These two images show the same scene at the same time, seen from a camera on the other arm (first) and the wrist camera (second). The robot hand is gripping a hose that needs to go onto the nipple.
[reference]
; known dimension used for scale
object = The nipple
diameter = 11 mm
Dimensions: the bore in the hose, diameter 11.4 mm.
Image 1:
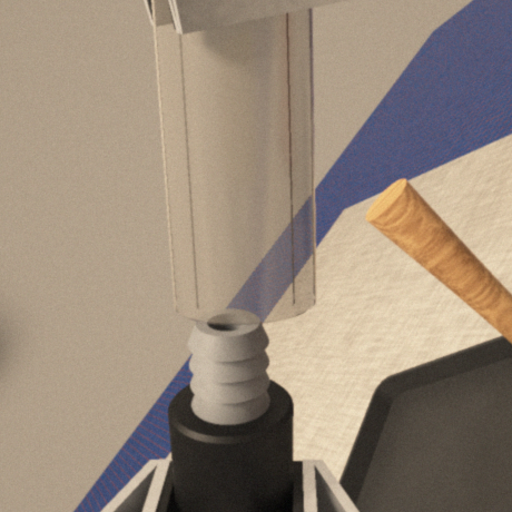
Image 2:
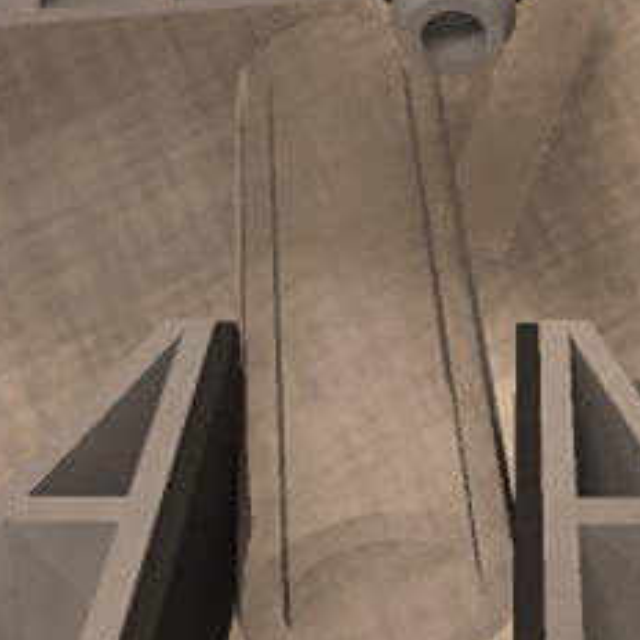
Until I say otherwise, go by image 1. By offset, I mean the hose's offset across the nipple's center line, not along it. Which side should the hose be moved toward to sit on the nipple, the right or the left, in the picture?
left

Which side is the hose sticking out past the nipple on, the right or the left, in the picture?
right

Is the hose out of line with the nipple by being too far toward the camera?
Yes

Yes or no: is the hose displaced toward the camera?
Yes

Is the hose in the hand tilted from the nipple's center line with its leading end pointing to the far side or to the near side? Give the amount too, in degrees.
near side, 7 deg

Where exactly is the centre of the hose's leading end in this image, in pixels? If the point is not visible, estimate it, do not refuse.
x=246, y=303

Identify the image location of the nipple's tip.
x=227, y=322

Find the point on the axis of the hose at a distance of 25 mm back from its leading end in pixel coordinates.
x=236, y=78

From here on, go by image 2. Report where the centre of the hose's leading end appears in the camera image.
x=339, y=93

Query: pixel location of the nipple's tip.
x=453, y=36

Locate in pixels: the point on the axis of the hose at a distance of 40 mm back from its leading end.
x=378, y=533

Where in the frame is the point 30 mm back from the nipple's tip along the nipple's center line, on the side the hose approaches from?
x=452, y=310

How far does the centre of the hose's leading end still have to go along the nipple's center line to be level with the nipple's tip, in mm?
6.6 mm

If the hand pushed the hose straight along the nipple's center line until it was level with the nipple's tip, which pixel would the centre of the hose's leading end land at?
x=344, y=42

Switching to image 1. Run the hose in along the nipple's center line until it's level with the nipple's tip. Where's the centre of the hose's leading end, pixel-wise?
x=247, y=353

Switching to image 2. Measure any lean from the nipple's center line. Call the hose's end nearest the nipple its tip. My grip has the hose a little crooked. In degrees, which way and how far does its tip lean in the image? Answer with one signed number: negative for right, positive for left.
7°

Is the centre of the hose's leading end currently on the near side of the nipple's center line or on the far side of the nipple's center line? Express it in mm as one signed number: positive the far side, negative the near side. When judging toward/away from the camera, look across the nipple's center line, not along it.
+1.1
